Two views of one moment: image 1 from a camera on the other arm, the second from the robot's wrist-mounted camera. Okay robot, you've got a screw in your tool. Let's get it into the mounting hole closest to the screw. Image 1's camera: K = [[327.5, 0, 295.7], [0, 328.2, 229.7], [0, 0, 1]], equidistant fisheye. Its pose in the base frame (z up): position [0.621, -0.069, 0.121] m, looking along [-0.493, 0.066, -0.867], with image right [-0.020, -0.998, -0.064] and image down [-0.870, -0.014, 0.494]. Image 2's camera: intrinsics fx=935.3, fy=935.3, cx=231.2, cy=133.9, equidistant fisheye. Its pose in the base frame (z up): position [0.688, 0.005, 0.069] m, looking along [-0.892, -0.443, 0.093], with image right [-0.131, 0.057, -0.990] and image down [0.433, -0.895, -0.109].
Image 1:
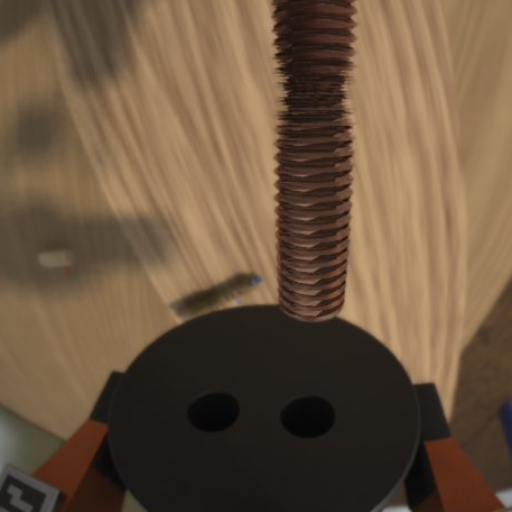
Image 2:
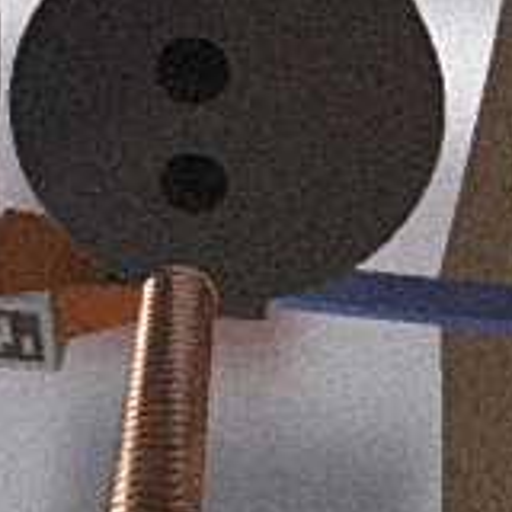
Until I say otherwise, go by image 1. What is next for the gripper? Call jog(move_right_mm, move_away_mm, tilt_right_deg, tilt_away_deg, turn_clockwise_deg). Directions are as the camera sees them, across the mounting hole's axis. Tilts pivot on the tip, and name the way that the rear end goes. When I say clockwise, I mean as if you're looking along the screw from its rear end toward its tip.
jog(0.0, 0.0, 0, 0, 0)
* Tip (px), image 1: (311, 302)
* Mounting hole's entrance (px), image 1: (307, 415)
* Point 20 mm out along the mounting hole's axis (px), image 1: (310, 347)
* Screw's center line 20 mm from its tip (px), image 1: (313, 166)
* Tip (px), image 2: (179, 292)
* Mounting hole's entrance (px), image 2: (193, 184)
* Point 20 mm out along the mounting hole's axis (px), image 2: (184, 254)
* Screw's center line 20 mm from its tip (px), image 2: (166, 394)
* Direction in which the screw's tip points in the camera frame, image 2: [0.03, -0.45, 0.89]
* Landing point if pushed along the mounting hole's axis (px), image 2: (193, 184)
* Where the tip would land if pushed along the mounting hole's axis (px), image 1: (307, 415)
